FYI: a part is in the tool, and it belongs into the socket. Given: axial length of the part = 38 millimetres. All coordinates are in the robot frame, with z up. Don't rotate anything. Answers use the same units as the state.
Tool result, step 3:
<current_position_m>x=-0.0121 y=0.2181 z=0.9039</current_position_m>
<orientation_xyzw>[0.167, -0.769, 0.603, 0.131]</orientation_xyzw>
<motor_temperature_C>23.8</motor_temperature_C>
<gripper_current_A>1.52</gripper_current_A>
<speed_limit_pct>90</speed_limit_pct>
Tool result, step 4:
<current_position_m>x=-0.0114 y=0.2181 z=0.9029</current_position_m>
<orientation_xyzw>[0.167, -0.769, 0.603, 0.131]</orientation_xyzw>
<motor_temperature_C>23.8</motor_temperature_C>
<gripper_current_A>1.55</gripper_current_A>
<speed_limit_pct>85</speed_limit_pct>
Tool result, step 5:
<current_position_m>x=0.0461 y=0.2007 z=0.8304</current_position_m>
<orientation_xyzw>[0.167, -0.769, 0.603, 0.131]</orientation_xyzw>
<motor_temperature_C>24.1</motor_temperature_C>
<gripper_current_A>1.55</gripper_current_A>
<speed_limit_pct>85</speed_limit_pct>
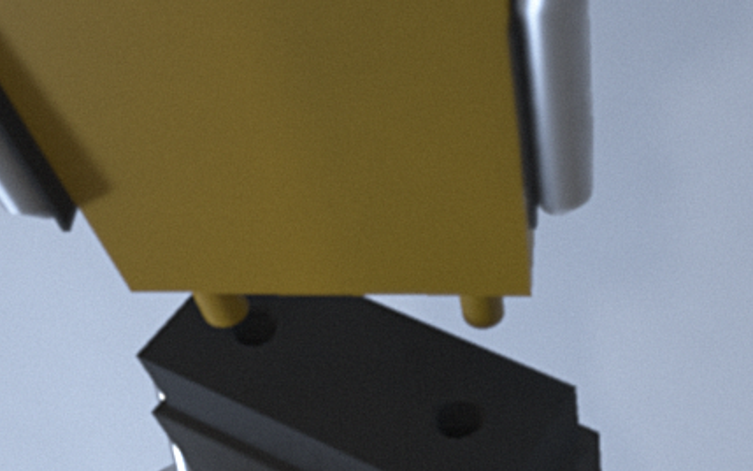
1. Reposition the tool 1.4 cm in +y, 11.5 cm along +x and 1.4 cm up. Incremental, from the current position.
x=0.1150 y=0.0140 z=0.0140
